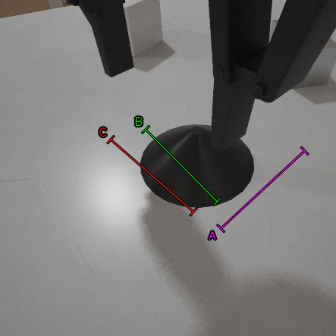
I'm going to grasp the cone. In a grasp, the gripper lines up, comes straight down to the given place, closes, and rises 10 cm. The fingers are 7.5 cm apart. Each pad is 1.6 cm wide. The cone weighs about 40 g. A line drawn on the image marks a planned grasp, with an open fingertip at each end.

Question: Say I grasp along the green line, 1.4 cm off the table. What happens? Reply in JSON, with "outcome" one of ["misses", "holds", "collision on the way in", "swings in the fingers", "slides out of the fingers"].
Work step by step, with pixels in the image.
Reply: Open fingertips: [145, 129] and [217, 201]
Way in: clear.
The fingers overlap it by 0.7 cm from their tips.
They meet a corner or a slope.
That's too steep for friction to hold.
Answer: {"outcome": "slides out of the fingers"}
